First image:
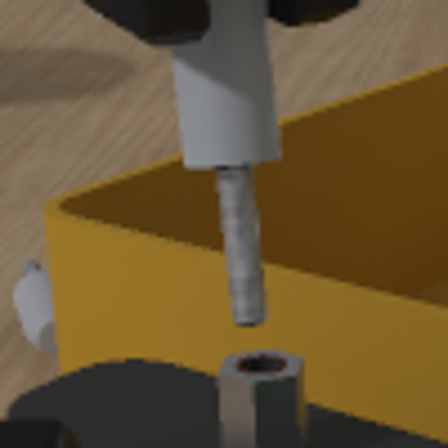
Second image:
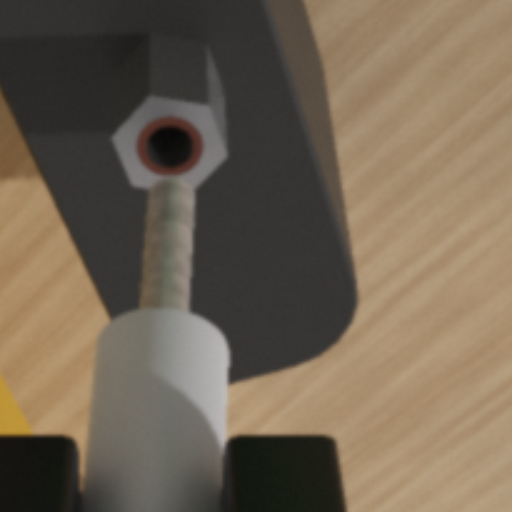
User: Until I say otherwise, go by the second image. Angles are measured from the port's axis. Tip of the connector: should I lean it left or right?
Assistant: Left.

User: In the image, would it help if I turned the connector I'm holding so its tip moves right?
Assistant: No

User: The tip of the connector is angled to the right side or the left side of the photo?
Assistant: It is angled to the right side.

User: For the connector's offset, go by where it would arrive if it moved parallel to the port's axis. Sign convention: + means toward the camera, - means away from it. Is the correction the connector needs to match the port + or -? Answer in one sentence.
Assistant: The correction is +.

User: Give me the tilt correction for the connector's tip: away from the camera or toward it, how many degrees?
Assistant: Away from the camera, 12°

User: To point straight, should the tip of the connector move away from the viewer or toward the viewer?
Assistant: away

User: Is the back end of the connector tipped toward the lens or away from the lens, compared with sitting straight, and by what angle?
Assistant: Away from the lens, 12°
